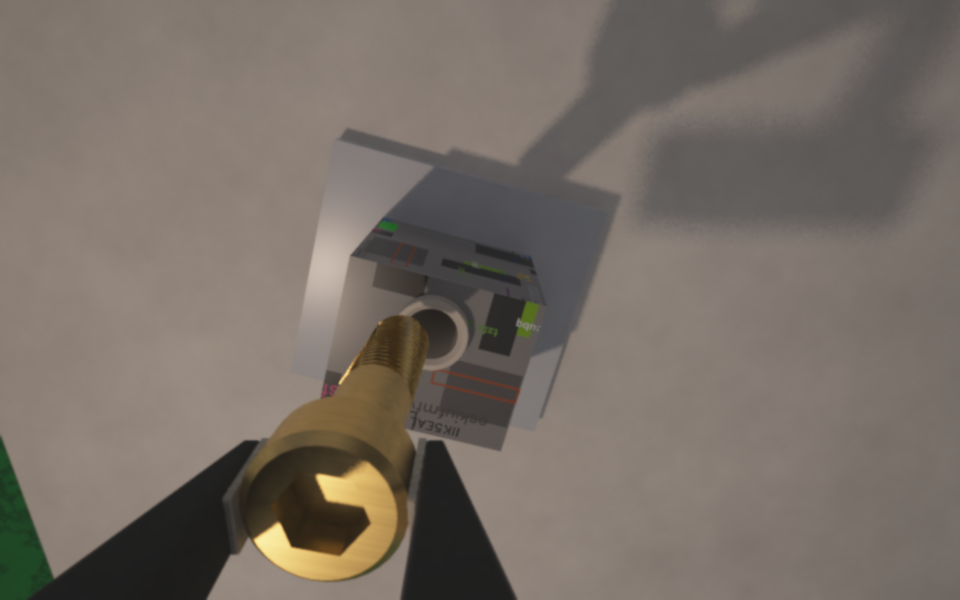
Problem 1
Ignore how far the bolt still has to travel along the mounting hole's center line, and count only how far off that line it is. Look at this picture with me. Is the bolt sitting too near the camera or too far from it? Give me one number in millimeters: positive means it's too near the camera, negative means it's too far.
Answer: +7 mm
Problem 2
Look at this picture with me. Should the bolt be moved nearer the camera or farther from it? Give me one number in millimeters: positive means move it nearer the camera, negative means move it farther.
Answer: -7 mm
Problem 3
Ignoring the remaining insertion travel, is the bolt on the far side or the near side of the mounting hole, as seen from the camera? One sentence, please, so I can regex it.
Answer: It is on the near side.
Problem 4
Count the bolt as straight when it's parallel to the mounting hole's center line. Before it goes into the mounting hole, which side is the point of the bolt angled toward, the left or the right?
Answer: It's angled toward the right.
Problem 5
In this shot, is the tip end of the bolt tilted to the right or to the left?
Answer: It's tilted to the right.
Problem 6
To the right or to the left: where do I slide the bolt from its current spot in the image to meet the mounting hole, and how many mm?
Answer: To the right, 10 mm
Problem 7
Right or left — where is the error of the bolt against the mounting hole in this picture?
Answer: Left
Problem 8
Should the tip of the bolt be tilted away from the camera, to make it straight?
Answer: No
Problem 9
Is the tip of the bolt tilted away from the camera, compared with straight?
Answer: Yes
